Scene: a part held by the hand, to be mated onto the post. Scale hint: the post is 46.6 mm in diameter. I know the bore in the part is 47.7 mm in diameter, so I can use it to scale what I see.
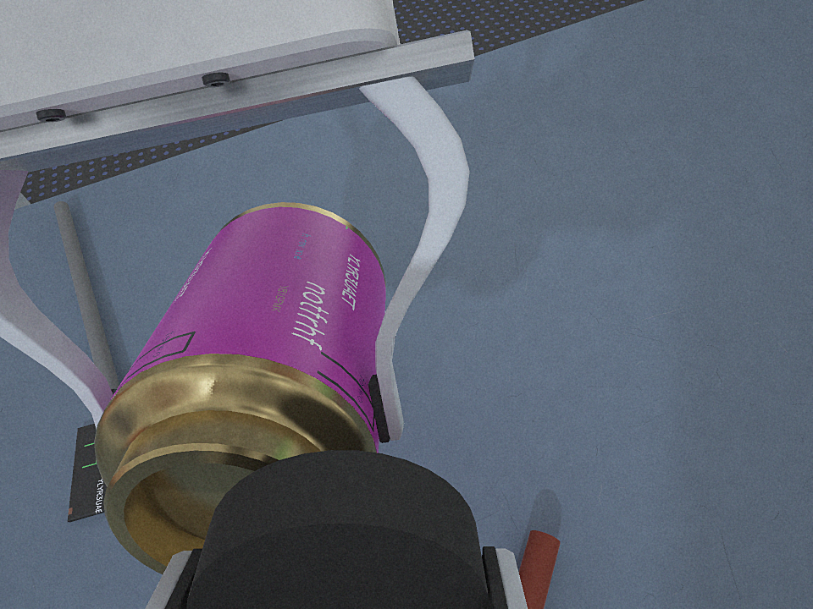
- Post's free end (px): [221, 528]
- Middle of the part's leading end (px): [345, 544]
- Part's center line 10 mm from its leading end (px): [342, 592]
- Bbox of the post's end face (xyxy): [107, 451, 331, 590]
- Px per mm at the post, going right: 5.1
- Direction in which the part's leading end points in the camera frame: [-0.04, -0.52, 0.85]
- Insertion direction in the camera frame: [-0.01, -0.54, 0.84]
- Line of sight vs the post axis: 55.7°
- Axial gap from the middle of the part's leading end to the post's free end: 3.7 mm
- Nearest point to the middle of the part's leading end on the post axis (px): [216, 544]
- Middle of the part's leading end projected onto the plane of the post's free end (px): [346, 528]
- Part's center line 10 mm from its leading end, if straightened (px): [340, 592]
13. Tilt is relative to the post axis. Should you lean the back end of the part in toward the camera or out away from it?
away
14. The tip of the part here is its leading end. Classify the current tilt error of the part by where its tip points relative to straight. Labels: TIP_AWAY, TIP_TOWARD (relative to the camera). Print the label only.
TIP_AWAY
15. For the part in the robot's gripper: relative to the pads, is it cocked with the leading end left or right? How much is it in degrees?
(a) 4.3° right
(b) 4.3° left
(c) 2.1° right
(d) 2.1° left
d
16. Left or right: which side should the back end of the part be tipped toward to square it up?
Left
